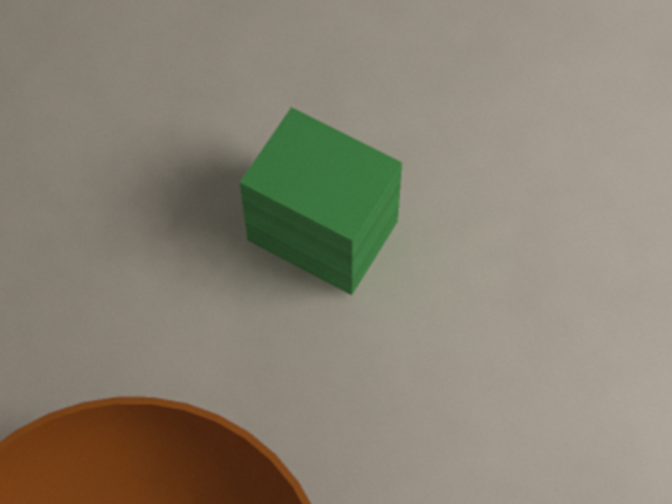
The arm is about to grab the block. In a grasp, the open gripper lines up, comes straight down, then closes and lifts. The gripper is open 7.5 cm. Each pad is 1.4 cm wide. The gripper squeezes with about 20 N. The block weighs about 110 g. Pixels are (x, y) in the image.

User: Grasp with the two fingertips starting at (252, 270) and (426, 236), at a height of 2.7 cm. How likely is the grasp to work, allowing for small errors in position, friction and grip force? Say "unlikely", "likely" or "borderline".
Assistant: unlikely
